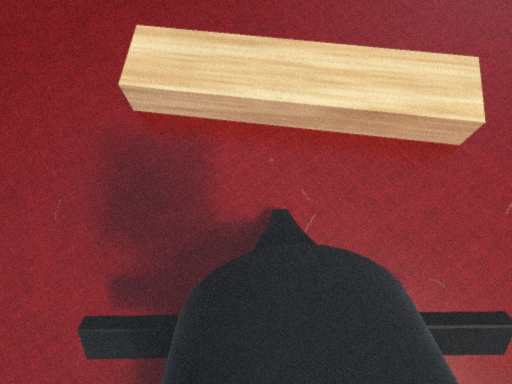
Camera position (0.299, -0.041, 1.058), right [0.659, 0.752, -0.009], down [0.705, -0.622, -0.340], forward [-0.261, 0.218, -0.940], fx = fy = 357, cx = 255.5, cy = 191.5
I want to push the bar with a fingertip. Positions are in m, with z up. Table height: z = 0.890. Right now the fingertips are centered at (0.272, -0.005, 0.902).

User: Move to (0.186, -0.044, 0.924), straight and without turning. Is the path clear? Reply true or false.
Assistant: true

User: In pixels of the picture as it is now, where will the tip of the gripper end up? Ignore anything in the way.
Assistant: (81, 117)

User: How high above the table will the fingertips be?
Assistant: 0.034 m

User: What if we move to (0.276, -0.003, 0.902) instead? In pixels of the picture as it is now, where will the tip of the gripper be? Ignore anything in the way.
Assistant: (288, 221)
